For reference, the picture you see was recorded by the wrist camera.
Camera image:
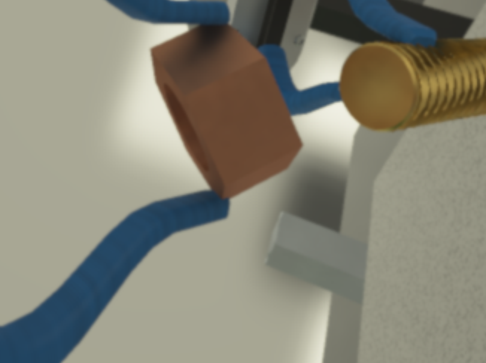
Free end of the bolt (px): (374, 87)
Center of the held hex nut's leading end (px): (254, 92)
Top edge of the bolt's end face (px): (367, 45)
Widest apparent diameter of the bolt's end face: 85 px
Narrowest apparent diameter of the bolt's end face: 73 px
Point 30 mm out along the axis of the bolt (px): (291, 95)
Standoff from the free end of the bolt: 25 mm
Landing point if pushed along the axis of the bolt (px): (320, 86)
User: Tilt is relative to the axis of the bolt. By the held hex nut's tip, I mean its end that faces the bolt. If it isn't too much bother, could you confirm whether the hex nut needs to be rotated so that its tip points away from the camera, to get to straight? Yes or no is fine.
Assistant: Yes
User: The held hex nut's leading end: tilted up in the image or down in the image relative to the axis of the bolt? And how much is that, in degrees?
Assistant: Up, 19.9 deg
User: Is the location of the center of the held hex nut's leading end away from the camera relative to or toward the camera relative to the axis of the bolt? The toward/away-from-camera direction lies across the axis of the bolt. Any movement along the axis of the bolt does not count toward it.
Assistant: Away
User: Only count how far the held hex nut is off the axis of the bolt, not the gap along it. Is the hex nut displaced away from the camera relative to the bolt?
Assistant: Yes
